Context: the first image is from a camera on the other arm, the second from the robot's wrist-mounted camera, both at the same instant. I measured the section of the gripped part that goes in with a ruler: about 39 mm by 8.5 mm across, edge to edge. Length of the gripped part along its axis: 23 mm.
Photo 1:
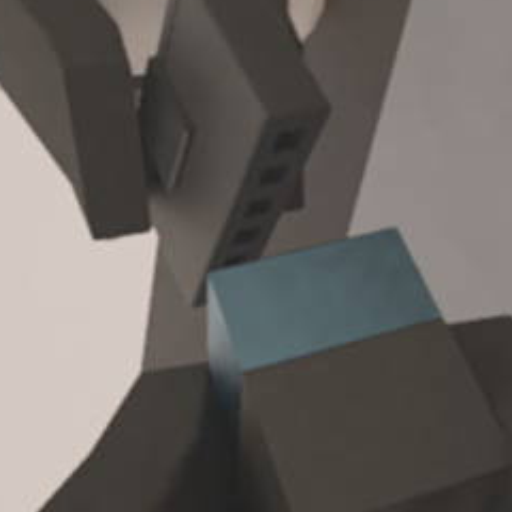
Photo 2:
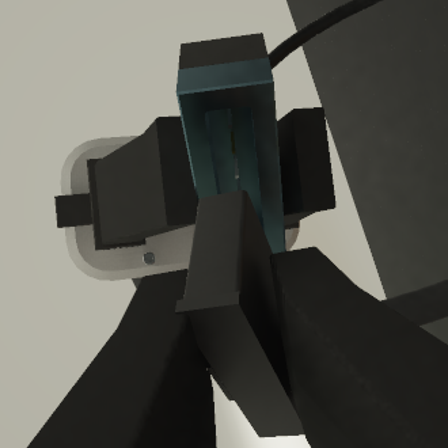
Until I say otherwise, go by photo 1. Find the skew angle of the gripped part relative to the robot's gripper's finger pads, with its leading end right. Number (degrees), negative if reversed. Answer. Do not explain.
12
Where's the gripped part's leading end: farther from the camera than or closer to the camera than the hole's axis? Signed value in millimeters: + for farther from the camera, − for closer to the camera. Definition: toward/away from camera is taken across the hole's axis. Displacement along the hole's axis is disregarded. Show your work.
Photo 1: leading end at (252, 222), hole at (284, 370)
Photo 2: leading end at (255, 266), hole at (238, 192)
Let g be the gap along the axis, d the offset away from photo 1's camera, and s the offset to the right in photo 1
s ≈ 2.8 mm
In photo 1 it looks 17.8 mm out along the axis: 0.91 g - 0.41 d + 0.01 s = 17.8
In photo 2 it looks 14.0 mm out along the axis: 0.6 g - 0.78 d + 0.16 s = 14.0
Solving: g = 17.9 mm, d = -3.6 mm
Final answer: -3.6
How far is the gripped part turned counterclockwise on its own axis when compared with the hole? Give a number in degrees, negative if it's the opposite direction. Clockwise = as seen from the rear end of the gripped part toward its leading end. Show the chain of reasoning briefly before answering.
Across its leading end, its midline runs from (220, 229) to (282, 215)
Matched to the hole, that would run from (219, 233) to (284, 211)
So it's rolled about 12° counterclockwise
Final answer: 12
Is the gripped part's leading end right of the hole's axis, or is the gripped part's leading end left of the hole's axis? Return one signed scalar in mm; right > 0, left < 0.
2.8
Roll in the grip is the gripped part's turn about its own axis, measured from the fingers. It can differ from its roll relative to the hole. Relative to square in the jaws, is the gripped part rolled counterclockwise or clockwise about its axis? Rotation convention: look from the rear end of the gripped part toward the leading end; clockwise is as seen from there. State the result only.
Counterclockwise
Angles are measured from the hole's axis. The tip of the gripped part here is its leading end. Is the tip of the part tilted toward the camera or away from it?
away
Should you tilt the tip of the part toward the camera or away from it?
toward
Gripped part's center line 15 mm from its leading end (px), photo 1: (204, 128)
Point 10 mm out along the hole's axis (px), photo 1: (257, 297)
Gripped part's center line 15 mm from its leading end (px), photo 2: (252, 336)
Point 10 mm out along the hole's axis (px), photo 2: (241, 223)
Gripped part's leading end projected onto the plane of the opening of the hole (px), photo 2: (249, 207)
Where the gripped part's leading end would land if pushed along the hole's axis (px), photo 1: (302, 347)
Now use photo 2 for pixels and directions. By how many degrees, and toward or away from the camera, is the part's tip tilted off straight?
6 degrees, toward the camera.
